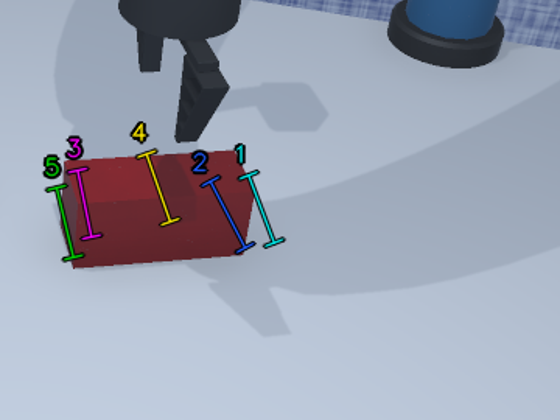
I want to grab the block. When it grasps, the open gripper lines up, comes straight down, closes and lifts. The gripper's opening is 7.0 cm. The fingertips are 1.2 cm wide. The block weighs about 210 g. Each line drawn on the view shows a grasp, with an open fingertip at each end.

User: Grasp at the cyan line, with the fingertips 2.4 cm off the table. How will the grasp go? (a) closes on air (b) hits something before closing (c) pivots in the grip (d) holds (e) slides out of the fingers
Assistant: a
